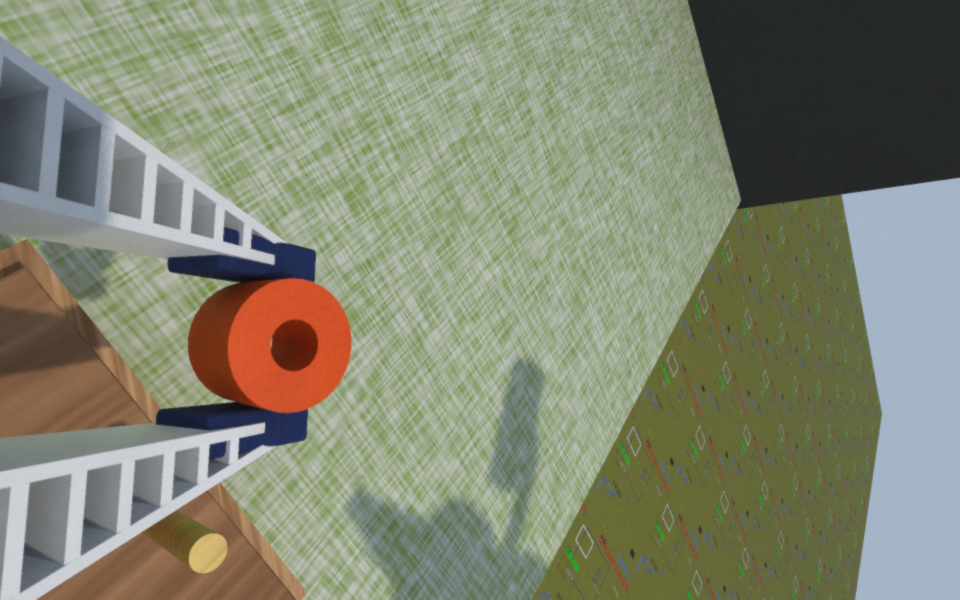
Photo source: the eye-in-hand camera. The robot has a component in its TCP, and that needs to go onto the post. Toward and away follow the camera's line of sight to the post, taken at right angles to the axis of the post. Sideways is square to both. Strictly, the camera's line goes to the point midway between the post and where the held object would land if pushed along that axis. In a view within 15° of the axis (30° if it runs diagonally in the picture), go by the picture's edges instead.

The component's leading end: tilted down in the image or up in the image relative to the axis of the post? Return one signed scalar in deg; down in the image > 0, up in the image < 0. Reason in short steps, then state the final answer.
Leading end at [250, 341]
10 mm back along its center line: [276, 343]
If it were straight, that would be at [276, 342]
The difference has a component of 1.4 px down in the image
At about 5.78 px/mm, that's 1.4 / 5.78 = 0.2 mm
Its tail end leans asin(0.2 / 10) = 1° that way, so its leading end points up in the image
Answer: -1
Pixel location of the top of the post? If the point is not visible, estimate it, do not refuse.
[208, 553]
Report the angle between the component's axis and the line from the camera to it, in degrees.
25°
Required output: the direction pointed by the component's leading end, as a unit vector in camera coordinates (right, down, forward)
[-0.73, 0.01, 0.68]
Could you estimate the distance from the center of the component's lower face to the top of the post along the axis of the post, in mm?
2.8 mm
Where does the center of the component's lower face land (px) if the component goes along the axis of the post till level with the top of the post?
[243, 341]
